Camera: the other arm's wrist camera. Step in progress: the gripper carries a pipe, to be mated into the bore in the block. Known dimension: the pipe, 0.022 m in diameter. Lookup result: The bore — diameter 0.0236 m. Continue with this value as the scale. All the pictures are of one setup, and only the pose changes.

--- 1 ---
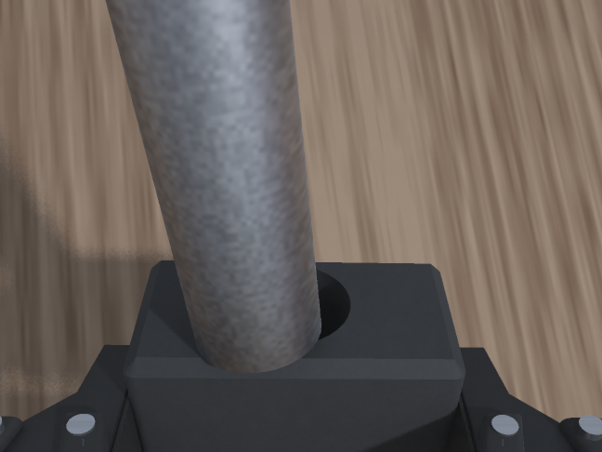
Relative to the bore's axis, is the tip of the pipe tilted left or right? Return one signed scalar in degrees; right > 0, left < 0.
6

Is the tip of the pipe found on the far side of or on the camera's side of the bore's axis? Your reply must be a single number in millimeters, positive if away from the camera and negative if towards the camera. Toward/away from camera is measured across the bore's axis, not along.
-9

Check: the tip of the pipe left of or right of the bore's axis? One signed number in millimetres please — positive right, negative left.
-5

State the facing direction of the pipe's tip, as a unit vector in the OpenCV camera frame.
[0.07, 0.75, 0.65]

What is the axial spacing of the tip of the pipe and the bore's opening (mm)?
1 mm

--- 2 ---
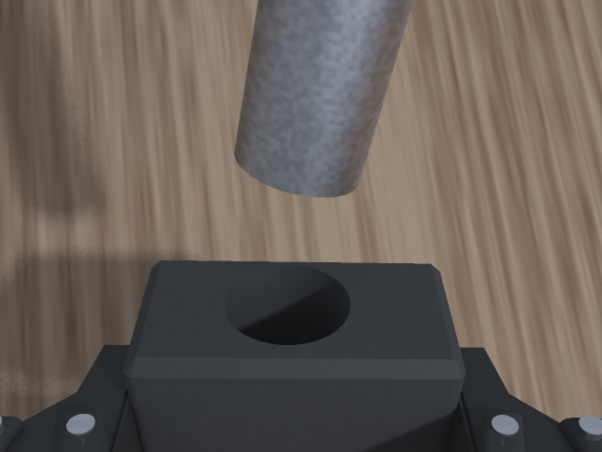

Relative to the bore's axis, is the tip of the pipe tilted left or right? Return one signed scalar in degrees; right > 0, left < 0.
-12

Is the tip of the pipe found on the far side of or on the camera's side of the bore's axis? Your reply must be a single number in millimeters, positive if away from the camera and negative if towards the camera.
8

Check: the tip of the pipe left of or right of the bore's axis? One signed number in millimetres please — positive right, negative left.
2

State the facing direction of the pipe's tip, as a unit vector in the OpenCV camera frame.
[-0.23, 0.74, 0.63]

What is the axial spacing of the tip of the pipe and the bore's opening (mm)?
24 mm

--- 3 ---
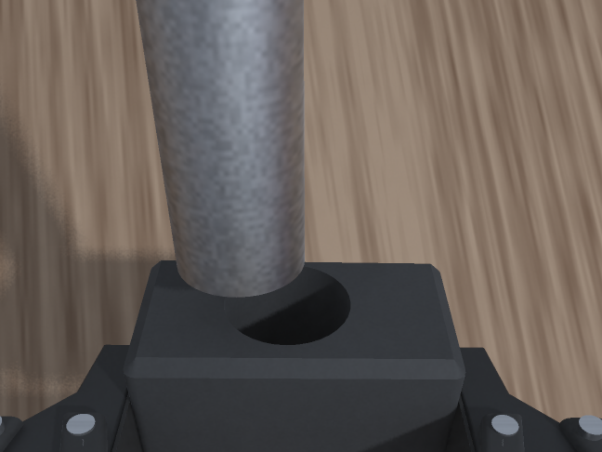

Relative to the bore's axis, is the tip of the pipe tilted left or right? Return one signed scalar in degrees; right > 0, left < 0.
1

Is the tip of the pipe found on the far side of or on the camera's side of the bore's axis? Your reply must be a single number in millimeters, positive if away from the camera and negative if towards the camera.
-1

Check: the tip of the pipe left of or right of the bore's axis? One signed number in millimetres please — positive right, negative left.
-8

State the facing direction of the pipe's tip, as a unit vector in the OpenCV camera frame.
[-0.02, 0.76, 0.65]

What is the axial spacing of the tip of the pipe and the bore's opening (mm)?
11 mm

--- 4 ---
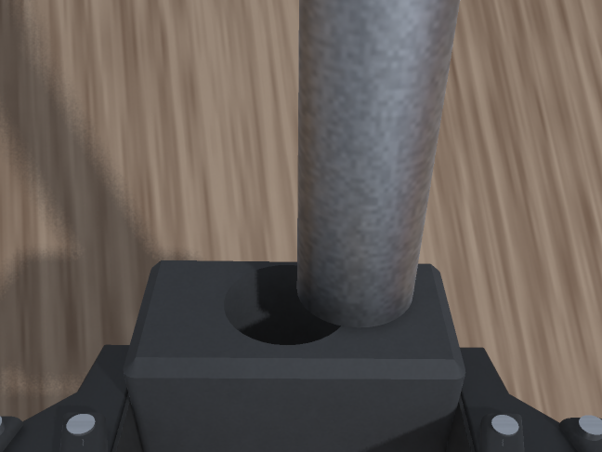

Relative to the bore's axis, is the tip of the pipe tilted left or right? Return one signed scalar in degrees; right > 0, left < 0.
0

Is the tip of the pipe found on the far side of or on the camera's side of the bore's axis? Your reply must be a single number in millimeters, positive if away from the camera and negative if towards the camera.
3

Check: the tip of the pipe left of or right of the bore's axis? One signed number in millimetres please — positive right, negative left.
13

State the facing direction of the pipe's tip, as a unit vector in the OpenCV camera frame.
[-0.03, 0.73, 0.68]

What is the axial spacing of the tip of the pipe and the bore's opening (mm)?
1 mm

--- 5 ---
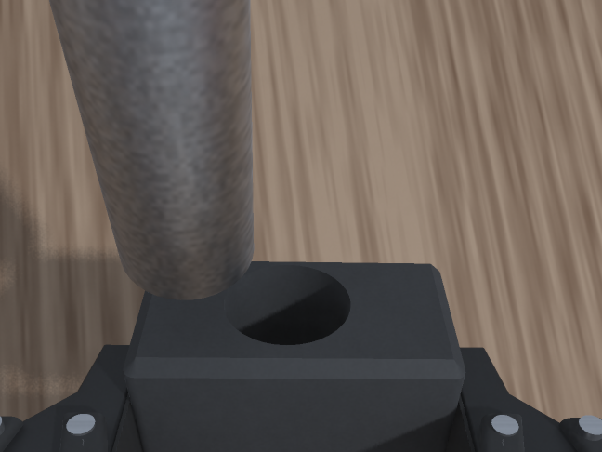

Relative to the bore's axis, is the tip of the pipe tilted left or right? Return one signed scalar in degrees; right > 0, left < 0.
-1

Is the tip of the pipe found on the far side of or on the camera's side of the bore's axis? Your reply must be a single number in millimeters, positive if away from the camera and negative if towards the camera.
-2

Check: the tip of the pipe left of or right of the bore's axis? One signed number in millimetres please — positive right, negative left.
-17

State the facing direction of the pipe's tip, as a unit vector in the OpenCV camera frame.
[-0.08, 0.55, 0.83]

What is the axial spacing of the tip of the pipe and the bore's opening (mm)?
14 mm

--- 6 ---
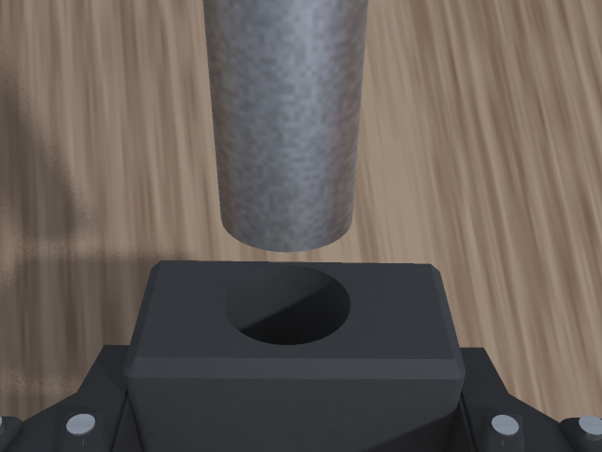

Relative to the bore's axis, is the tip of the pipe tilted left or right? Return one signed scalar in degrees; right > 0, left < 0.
0

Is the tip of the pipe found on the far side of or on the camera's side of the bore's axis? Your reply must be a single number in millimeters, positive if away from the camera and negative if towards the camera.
0

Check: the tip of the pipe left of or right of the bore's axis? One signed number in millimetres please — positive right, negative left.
0

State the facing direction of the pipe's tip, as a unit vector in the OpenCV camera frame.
[-0.03, 0.73, 0.68]

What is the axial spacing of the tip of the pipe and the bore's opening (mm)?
19 mm

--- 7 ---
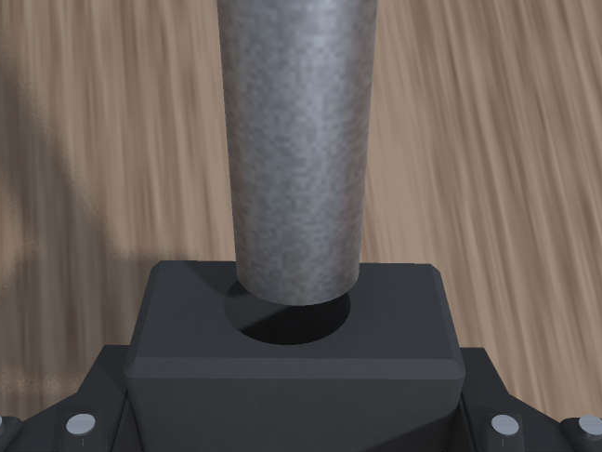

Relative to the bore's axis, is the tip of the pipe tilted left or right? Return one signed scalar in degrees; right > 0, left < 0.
0

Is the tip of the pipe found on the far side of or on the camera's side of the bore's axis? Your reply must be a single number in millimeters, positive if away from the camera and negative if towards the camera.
1

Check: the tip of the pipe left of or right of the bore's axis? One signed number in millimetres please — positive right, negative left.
2

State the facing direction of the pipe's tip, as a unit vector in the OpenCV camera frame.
[-0.03, 0.76, 0.65]

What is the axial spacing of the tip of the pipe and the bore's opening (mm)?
7 mm

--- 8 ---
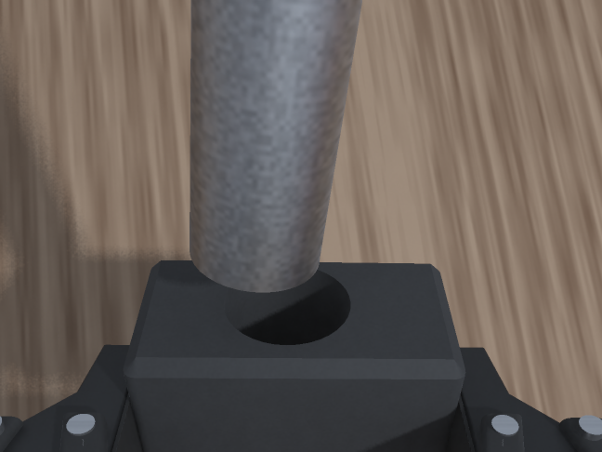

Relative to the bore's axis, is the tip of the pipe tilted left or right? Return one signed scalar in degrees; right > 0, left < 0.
-6

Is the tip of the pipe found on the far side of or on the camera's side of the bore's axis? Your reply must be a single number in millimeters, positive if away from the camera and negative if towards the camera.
-3

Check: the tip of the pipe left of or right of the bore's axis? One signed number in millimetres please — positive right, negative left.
-5

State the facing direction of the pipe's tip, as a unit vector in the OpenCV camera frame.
[-0.14, 0.74, 0.66]

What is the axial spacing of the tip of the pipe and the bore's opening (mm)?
13 mm
